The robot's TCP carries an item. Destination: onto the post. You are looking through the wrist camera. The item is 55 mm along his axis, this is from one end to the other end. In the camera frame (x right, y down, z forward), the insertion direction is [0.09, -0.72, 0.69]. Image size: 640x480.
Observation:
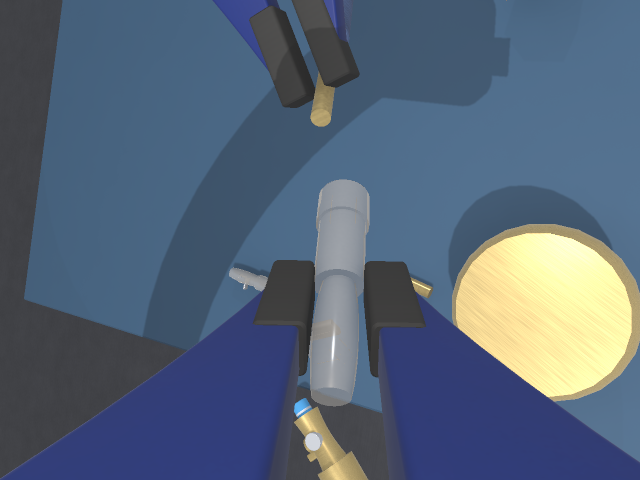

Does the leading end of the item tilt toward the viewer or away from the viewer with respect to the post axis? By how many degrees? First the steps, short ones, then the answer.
Leading end at (344, 198)
50 mm back along its center line: (333, 371)
If it were straight, that would be at (330, 368)
The difference has a component of 2.3 px away from the viewer
At about 2.66 px/mm, that's 2.3 / 2.66 = 0.9 mm
Its back end leans asin(0.9 / 50) = 1° that way, so its leading end points toward the viewer
Final answer: 1° toward
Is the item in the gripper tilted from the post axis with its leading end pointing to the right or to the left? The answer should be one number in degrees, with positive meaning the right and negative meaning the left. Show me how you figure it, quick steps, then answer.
Leading end at (344, 198)
50 mm back along its center line: (333, 371)
If it were straight, that would be at (330, 368)
The difference has a component of 3.2 px to the right
At about 5.16 px/mm, that's 3.2 / 5.16 = 0.6 mm
Its back end leans asin(0.6 / 50) = 1° that way, so its leading end points to the left
Final answer: -1
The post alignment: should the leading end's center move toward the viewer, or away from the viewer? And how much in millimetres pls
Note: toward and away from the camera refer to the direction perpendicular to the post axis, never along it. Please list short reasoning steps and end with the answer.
Leading end at (344, 198), post at (320, 117)
Gap along the axis ≈ 30.2 mm
Pushed straight on, it lands at (349, 132)
Its miss has a component of 11.0 px away from the viewer
Scale that way ≈ 2.86 px/mm
Offset = 11.0 / 2.86 = 3.8 mm
Final answer: 3.8 mm toward
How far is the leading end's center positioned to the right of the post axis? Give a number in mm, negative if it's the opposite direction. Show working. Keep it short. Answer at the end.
Leading end at (344, 198), post at (320, 117)
Gap along the axis ≈ 30.2 mm
Pushed straight on, it lands at (349, 132)
Its miss has a component of 30.5 px to the right
Scale that way ≈ 3.34 px/mm
Offset = 30.5 / 3.34 = 9.1 mm
Final answer: 9.1
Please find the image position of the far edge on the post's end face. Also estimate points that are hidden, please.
(319, 126)
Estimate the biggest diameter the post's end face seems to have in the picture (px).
20
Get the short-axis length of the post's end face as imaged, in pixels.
18
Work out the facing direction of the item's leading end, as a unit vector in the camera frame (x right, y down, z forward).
[0.08, -0.73, 0.68]
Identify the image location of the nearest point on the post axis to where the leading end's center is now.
(310, 182)
